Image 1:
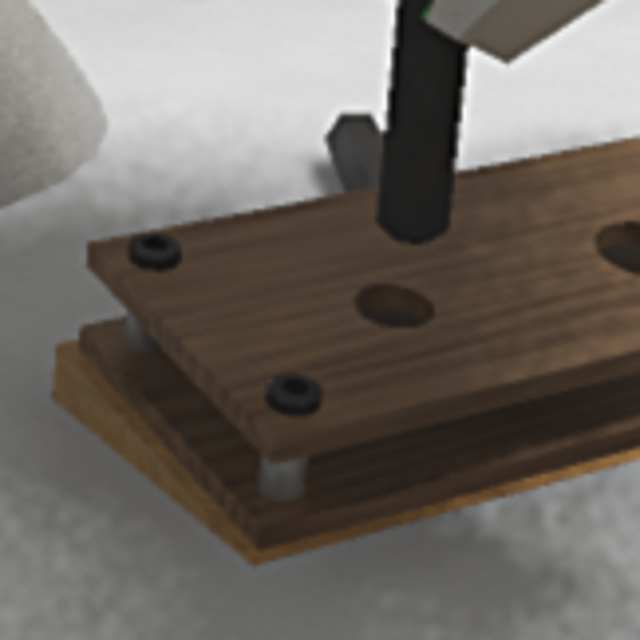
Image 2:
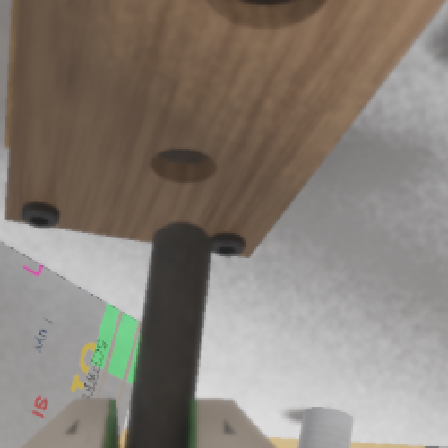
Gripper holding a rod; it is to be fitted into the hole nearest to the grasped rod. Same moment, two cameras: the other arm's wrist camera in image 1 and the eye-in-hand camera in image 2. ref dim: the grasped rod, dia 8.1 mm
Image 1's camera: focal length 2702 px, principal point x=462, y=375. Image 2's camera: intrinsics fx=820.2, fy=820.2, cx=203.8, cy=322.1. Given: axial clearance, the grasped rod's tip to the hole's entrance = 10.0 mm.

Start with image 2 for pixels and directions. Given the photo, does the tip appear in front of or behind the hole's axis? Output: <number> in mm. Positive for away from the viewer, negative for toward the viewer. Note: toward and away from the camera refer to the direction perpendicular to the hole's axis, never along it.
-0.1
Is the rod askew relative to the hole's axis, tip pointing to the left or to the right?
right
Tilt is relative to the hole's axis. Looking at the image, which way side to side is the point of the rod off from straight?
Right
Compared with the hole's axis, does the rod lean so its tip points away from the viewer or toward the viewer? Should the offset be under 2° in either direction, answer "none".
none
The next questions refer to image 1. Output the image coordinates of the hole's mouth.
x=394, y=306
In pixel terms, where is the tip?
x=411, y=232
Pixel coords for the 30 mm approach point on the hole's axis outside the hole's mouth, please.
x=433, y=67
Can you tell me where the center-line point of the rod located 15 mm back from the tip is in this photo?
x=424, y=109
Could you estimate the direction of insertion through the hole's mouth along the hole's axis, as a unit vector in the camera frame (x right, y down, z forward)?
[-0.15, 0.83, 0.54]
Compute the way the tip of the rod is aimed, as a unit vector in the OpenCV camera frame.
[-0.10, 0.85, 0.52]
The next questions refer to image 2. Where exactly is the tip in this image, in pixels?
x=184, y=230
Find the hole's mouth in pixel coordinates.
x=183, y=166
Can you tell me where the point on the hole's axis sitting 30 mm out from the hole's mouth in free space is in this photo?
x=169, y=373
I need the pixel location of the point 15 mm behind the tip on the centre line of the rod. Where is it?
x=171, y=336
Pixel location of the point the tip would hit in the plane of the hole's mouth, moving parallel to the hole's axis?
x=188, y=166
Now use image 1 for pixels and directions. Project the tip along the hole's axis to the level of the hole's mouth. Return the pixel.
x=399, y=308
